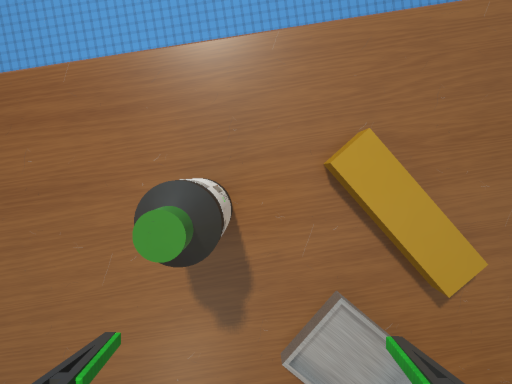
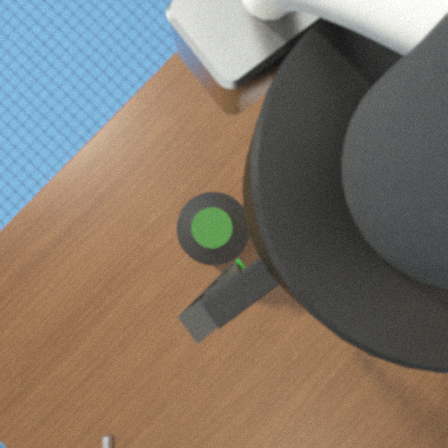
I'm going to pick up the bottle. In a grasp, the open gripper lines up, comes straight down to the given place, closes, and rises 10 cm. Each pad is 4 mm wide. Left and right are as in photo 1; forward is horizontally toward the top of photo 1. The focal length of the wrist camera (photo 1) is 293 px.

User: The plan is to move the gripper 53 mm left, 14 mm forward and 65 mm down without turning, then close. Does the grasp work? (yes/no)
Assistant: no

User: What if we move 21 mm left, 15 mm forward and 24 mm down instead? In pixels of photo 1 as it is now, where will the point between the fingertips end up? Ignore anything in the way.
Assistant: (206, 275)

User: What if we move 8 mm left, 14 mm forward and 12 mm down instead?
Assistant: (233, 287)
